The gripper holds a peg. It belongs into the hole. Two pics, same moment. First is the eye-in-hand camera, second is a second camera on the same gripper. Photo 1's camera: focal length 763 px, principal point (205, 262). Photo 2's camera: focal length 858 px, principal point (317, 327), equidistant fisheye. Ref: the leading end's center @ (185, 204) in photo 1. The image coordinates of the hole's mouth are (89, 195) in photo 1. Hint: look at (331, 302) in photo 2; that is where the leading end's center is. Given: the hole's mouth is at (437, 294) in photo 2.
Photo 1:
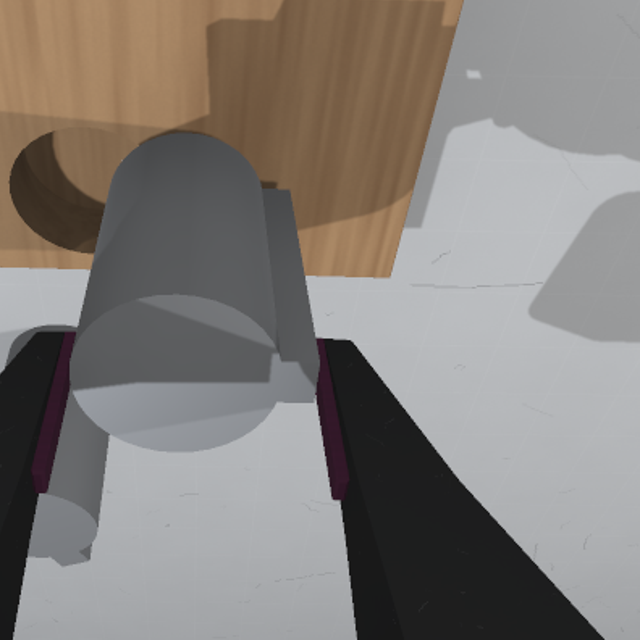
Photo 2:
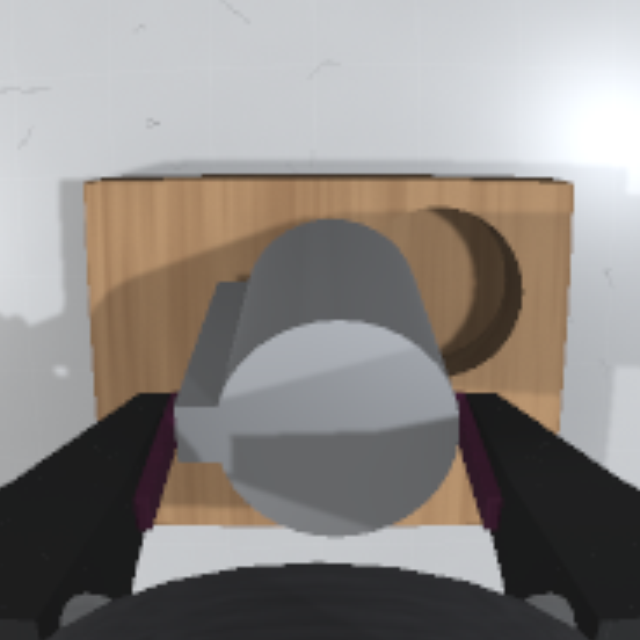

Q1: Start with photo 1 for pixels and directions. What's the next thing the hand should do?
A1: Swing the peg's back end 8° further from the camera, pivoting on its leading end. Shift the peg 23.8 mm to the left and 4.3 mm further from the camera. Then push it straight in.
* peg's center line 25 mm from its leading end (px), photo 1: (182, 261)
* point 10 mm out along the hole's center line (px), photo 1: (84, 220)
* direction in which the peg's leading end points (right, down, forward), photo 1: [0.01, -0.57, 0.82]
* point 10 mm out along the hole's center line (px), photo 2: (444, 302)
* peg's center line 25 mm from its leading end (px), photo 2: (333, 344)
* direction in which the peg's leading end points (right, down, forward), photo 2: [0.00, -0.36, 0.93]
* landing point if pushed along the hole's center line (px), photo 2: (331, 298)
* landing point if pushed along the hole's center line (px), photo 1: (186, 194)

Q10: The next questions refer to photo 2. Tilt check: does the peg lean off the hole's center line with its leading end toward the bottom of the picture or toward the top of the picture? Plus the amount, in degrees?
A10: 8° up

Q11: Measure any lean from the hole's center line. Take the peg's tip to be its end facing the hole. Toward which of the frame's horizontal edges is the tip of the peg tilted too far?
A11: Toward the top edge

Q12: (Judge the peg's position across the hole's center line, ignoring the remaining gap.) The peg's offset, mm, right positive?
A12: -24.2 mm

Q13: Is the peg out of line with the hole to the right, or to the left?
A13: left
